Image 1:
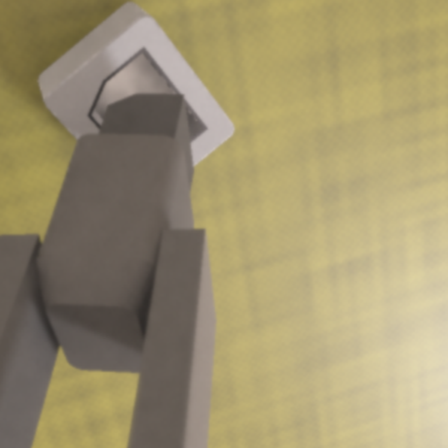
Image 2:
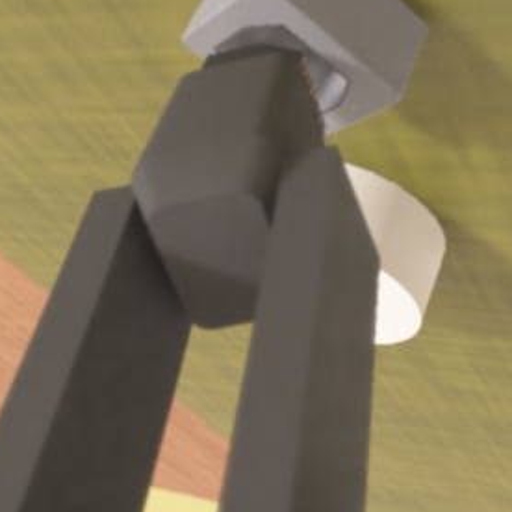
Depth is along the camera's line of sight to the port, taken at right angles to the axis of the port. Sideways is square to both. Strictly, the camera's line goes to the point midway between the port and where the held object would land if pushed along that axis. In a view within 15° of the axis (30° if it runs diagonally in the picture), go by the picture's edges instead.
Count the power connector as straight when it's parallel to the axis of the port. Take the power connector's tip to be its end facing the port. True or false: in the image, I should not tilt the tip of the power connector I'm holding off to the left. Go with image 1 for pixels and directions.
False

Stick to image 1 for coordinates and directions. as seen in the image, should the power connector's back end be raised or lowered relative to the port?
it should be raised.

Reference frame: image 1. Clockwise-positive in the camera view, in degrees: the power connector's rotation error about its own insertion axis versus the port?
30.1°

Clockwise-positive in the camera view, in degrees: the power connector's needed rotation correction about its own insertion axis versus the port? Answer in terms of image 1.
-30.1°

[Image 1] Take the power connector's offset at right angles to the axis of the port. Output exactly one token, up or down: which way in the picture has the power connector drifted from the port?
down
